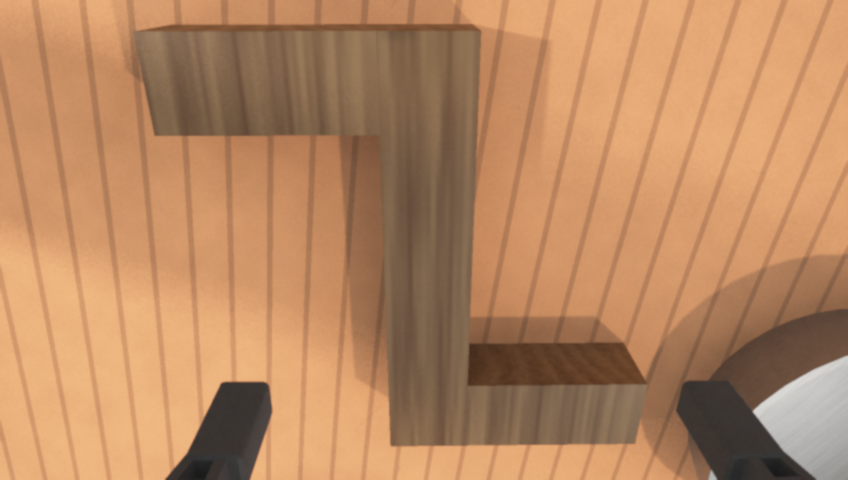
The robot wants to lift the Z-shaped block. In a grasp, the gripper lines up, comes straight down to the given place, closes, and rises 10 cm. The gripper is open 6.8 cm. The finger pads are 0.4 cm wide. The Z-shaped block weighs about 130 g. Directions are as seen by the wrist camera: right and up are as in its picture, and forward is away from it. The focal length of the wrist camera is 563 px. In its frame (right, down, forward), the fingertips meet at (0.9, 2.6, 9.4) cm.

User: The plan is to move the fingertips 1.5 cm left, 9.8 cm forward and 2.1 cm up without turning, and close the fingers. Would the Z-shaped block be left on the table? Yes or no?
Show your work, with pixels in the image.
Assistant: Open fingertips: (305, 255) and (504, 255)
Their height above the table: 1.7 cm
Way in: clear.
The fingers overlap it by 0.9 cm from their tips.
Width at the pads: 2.8 cm
Once gripped, the pads press on it head-on.
Weight: about 130 g
Center of mass: (427, 256), 0.2 cm horizontally from the middle of where it's gripped
The pads can hold that.
Answer: No

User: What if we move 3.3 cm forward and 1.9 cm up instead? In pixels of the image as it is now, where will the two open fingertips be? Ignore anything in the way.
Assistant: (311, 270) and (611, 270)
